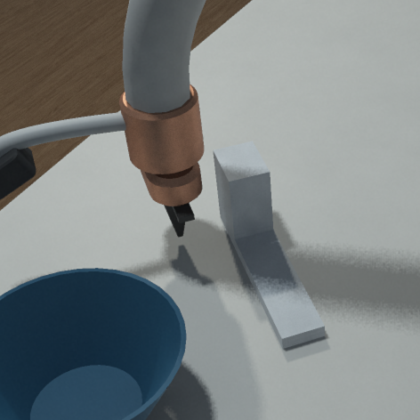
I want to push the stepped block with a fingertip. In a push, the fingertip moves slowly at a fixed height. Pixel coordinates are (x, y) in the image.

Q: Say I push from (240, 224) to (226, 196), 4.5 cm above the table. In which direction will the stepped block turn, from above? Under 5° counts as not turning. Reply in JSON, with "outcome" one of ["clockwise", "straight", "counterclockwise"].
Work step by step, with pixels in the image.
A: In the image, it goes mostly up.
The center of mass is at (253, 220). Projected to the push's height, it's at (252, 204).
The push's line passes left of the center of mass.
Pushing up, left of the center of mass, turns it clockwise.
Answer: {"outcome": "clockwise"}
